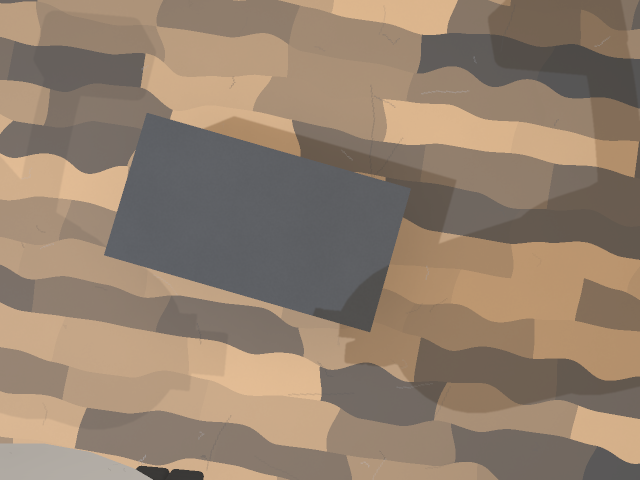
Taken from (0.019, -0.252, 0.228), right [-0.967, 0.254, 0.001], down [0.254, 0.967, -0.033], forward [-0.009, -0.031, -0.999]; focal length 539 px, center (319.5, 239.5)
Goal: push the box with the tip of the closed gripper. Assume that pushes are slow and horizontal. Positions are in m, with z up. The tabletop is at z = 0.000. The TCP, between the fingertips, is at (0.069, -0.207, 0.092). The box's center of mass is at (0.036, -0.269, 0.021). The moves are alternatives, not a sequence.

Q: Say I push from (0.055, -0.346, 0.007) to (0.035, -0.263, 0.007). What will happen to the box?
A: It slides, and turns counterclockwise by about 10° (seen from above).

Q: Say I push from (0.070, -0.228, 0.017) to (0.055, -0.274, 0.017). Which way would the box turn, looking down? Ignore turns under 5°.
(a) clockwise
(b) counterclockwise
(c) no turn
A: a

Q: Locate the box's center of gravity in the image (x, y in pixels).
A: (263, 225)

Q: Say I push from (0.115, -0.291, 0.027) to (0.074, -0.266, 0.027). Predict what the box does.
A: It slides, and turns counterclockwise by about 15° (seen from above).

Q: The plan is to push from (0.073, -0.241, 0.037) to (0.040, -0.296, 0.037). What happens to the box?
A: It slides, and turns clockwise by about 40° (seen from above).

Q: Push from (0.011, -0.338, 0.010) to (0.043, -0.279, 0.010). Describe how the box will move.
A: It slides, and turns counterclockwise by about 10° (seen from above).

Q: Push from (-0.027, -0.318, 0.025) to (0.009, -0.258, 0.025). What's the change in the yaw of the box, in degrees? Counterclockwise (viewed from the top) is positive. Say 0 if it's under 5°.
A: -25

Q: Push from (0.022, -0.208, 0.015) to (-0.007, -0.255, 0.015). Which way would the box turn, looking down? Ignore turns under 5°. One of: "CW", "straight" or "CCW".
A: CCW
